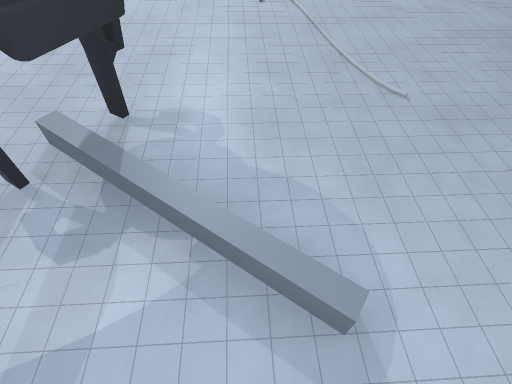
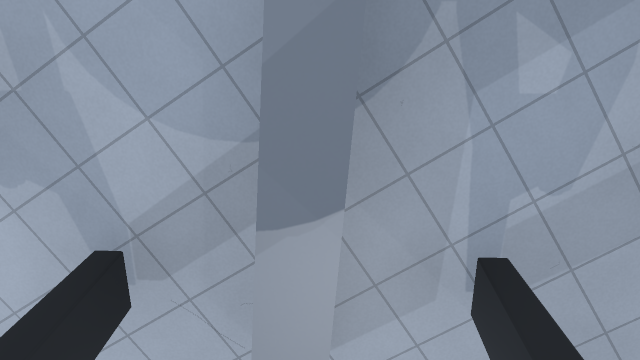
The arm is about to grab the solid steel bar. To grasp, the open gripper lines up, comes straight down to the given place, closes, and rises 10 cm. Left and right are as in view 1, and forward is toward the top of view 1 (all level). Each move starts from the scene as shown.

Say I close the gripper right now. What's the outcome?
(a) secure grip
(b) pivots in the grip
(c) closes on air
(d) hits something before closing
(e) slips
b

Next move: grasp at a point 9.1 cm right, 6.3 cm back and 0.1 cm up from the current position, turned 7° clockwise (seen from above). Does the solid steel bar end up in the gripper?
Yes

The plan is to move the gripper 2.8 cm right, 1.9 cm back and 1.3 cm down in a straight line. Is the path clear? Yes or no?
No

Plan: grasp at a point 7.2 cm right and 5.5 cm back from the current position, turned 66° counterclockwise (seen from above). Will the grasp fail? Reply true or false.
true

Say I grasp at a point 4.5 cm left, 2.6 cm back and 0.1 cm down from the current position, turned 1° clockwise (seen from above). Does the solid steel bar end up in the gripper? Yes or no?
No

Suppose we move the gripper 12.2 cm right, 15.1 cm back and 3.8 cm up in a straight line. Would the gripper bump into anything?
No

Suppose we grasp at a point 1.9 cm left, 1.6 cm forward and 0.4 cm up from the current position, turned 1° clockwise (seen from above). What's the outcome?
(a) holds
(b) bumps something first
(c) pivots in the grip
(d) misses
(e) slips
c

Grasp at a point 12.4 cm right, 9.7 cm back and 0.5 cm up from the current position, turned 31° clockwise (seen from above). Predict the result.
It swings in the fingers, since they grip too far from its center of mass.

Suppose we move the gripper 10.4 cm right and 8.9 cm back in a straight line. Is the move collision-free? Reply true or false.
true

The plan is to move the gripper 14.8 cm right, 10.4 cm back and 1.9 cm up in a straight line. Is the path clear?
Yes
